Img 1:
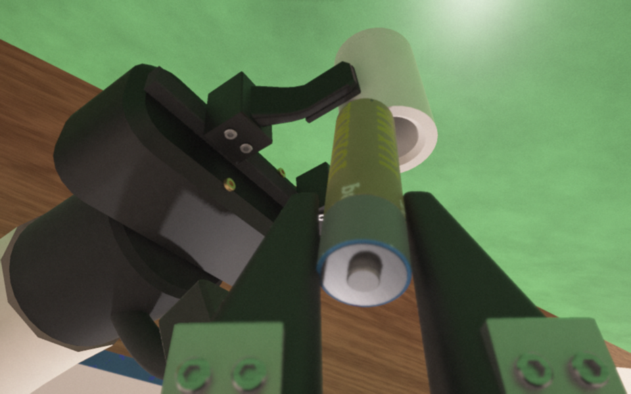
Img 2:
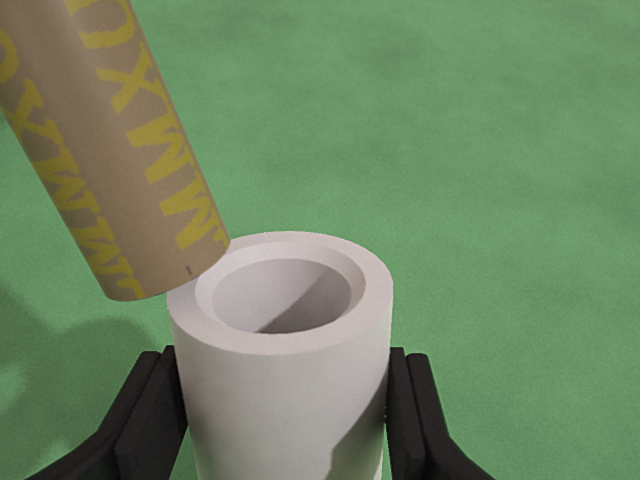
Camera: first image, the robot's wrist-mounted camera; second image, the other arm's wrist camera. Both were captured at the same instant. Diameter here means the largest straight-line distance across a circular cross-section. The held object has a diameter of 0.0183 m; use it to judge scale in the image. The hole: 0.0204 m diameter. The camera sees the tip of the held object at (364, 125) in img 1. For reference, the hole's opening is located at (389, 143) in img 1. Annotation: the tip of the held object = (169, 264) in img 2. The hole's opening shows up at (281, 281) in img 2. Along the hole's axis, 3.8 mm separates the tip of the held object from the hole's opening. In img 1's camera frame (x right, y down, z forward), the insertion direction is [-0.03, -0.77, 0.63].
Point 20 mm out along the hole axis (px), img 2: (274, 147)
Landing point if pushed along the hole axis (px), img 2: (173, 287)
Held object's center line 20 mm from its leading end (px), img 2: (102, 127)

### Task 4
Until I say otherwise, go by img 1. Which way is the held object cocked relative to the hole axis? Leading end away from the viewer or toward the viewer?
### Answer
Away

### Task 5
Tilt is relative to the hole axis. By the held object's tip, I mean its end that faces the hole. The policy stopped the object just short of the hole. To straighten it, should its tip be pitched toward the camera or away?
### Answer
Its tip should be pitched toward the camera.

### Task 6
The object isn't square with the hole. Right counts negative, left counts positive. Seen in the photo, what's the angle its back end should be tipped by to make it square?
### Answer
-4°

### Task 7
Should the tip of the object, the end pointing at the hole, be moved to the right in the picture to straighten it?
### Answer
No
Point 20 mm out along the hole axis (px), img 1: (398, 188)

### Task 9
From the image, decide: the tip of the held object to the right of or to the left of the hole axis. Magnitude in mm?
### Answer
7 mm left

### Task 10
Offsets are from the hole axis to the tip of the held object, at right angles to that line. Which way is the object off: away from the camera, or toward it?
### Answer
toward

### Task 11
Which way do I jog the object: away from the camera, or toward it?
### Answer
away
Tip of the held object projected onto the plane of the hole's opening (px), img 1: (363, 117)
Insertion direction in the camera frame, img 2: [0.01, 0.88, 0.47]
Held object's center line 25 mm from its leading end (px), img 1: (364, 167)

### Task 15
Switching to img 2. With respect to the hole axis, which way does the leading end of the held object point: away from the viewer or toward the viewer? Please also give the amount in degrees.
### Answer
6° toward

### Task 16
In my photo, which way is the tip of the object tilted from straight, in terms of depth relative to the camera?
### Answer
Toward the camera
